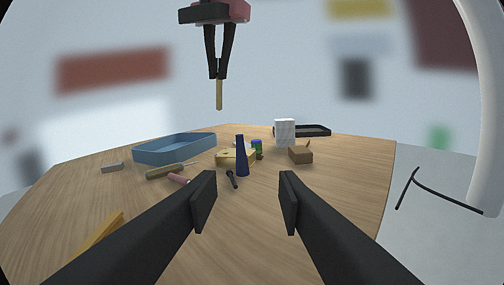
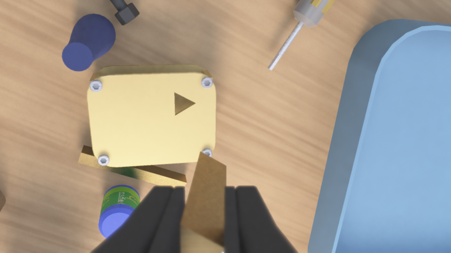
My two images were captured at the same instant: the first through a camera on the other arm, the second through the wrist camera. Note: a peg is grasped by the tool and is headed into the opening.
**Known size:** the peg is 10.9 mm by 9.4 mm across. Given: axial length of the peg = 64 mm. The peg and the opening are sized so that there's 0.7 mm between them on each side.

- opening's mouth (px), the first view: (225, 153)
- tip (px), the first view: (219, 109)
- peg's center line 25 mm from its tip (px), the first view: (219, 95)
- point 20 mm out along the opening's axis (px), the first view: (224, 142)
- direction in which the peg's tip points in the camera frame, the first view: [-0.06, 0.88, 0.47]
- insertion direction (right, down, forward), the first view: [0.06, 0.97, 0.25]
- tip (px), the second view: (209, 165)
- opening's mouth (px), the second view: (181, 103)
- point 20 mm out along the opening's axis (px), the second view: (185, 116)
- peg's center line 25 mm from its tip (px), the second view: (205, 187)
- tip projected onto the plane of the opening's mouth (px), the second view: (187, 101)
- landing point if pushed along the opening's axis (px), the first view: (223, 153)
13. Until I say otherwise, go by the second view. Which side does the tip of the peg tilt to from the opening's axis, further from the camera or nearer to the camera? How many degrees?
further, 14°
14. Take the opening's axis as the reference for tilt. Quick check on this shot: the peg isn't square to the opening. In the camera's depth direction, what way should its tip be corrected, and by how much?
Toward the camera, 14°
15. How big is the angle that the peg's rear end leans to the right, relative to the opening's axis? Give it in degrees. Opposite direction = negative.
-7
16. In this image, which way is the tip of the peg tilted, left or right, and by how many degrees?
Right, 7 degrees
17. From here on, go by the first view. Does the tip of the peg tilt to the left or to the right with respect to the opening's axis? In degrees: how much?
left, 4°
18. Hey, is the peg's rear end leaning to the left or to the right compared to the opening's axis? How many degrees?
right, 4°
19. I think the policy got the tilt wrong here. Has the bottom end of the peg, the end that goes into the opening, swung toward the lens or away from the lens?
away
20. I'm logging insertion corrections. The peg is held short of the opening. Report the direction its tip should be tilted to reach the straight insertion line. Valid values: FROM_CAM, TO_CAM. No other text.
TO_CAM
